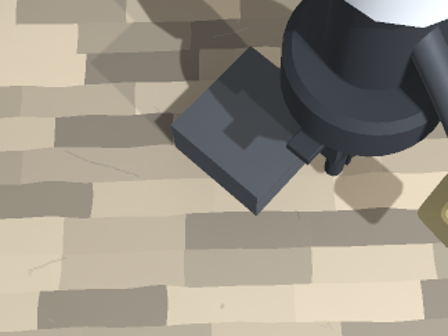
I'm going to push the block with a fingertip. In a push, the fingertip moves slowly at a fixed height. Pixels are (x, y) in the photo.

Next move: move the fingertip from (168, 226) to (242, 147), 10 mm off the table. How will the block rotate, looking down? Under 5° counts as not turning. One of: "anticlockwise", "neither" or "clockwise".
neither
